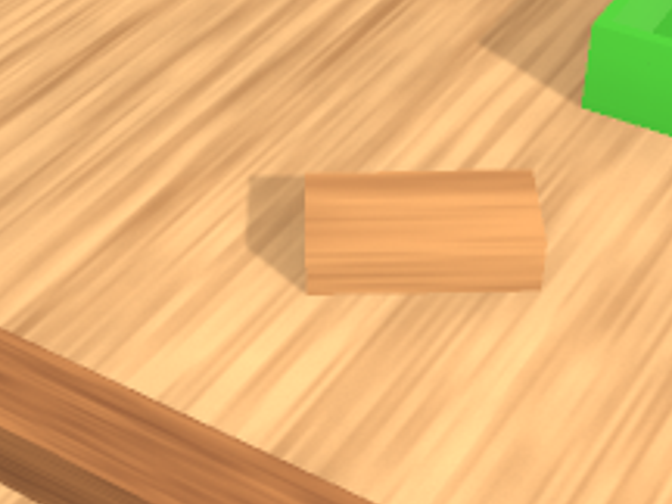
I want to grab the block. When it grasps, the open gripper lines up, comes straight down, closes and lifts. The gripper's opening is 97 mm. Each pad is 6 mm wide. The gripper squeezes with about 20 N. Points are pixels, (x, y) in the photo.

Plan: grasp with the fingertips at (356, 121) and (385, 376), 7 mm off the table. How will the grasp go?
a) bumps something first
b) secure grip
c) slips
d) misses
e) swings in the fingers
b
